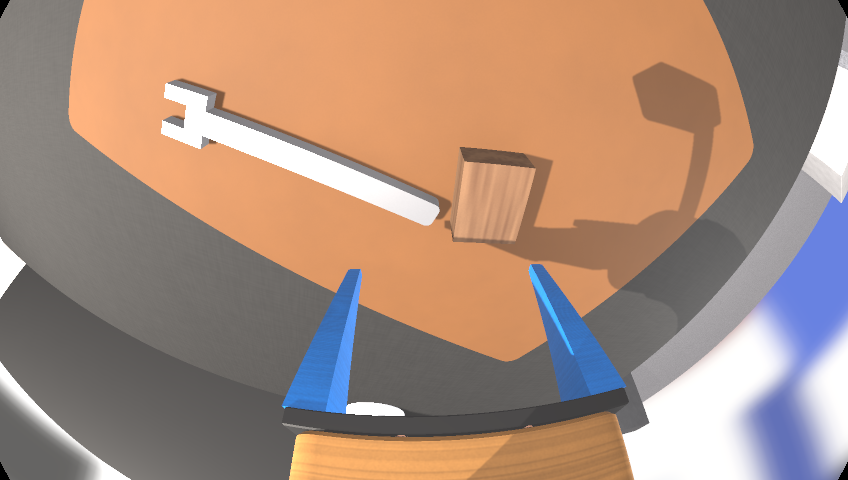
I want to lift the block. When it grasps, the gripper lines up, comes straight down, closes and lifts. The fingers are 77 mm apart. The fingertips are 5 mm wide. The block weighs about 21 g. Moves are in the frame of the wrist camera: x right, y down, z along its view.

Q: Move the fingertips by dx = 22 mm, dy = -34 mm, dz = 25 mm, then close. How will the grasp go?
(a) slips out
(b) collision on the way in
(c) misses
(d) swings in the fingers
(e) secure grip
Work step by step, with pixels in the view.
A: Open fingertips: (411, 202) and (549, 201)
Their height above the table: 13 mm
Way in: clear.
The fingers overlap it by 8 mm from their tips.
Width at the pads: 36 mm
Once gripped, the pads press on it head-on.
Weight: about 21 g
Center of mass: (489, 197), 1 mm horizontally from the middle of where it's gripped
The pads can hold that.
Answer: e
